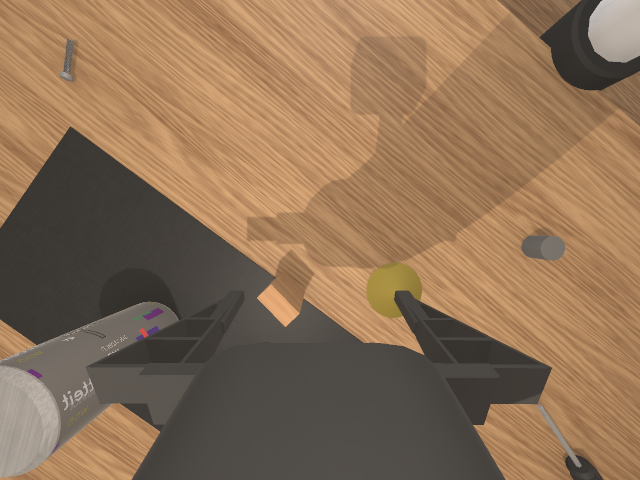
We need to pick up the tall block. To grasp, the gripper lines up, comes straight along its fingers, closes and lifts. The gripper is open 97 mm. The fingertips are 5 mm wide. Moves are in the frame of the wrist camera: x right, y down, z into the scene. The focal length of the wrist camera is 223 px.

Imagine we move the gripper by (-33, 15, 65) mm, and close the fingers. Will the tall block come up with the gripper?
Yes.

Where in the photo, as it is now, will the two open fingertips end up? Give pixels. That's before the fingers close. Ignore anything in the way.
(233, 294) and (336, 294)

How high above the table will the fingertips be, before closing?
34 mm

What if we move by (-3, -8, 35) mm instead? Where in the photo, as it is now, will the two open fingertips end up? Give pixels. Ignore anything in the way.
(255, 274) and (376, 274)

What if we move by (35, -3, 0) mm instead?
(298, 291) and (447, 291)

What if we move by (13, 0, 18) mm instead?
(270, 289) and (404, 289)

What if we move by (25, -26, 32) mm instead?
(289, 252) and (412, 253)

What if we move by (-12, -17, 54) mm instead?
(251, 260) and (360, 261)

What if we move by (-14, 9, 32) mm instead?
(240, 297) and (363, 297)

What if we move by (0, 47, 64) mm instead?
(267, 328) and (371, 328)

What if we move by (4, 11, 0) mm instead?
(250, 312) and (400, 312)
